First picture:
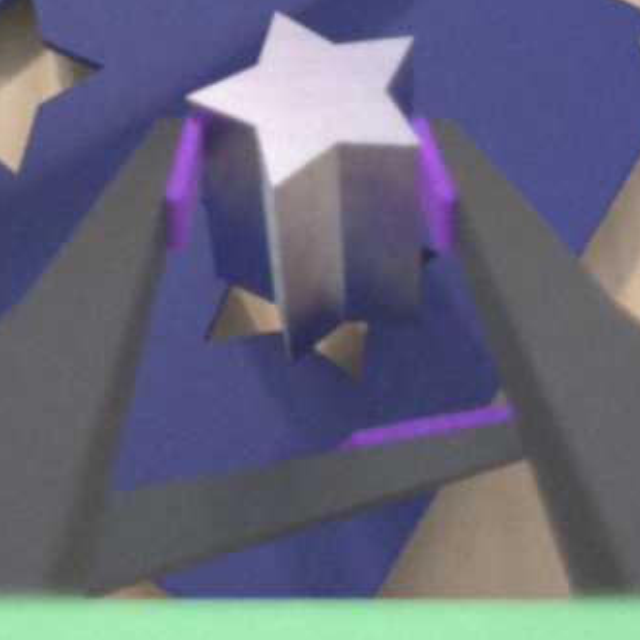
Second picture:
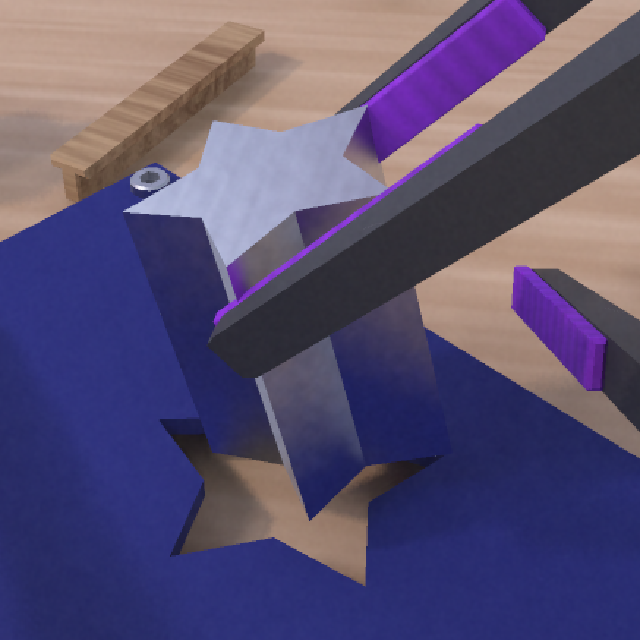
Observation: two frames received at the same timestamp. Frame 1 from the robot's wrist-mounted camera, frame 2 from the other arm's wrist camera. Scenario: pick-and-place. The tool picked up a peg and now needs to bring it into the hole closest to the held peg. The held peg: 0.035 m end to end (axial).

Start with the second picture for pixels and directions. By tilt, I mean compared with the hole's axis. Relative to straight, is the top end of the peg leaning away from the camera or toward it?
It leans 2 degrees away from the camera.
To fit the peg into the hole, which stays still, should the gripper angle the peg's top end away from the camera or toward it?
Angle the top end 2 degrees toward the camera.
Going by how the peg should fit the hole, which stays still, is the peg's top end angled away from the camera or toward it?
The top end is angled 2 degrees away from the camera.
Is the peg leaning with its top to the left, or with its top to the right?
Top to the left
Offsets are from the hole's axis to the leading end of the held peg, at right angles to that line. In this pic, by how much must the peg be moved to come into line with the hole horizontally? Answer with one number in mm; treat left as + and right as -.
+5.4 mm
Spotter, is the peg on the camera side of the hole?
No
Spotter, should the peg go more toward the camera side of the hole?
Yes
